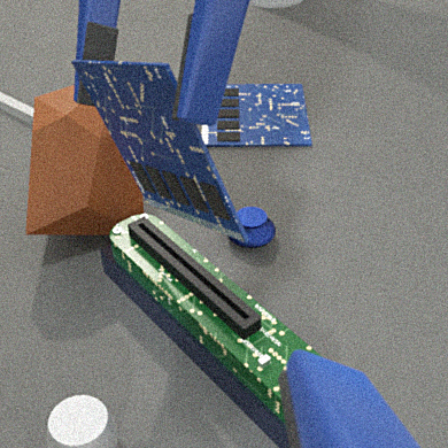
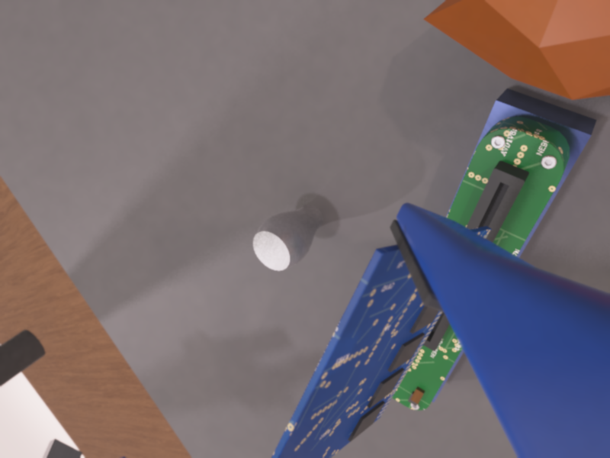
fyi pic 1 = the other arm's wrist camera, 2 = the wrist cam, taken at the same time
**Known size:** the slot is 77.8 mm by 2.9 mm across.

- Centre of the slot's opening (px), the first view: (189, 267)
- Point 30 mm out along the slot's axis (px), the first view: (186, 214)

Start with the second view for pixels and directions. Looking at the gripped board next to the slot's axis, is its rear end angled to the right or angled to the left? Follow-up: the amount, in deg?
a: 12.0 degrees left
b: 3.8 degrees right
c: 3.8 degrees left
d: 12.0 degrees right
a

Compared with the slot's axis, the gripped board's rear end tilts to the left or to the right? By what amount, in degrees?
12.0 degrees left
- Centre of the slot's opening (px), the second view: (460, 272)
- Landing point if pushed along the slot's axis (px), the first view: (195, 272)
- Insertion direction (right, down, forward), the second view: [0.53, -0.46, 0.71]
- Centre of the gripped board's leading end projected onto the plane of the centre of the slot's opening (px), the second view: (457, 280)
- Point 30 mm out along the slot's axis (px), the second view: (431, 323)
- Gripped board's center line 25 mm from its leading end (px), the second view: (395, 350)
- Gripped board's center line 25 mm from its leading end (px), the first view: (167, 168)
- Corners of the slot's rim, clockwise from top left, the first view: (137, 225), (142, 223), (249, 316), (244, 319)

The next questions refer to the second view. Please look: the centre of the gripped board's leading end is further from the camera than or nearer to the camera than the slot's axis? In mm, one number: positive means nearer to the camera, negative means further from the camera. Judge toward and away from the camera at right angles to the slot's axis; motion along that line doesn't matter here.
-3.8
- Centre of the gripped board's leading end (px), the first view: (193, 220)
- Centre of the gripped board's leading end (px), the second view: (429, 329)

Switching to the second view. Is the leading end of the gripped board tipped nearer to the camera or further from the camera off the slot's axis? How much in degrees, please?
21.0 degrees further
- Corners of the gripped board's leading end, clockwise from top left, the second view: (484, 230), (488, 233), (382, 413), (378, 410)
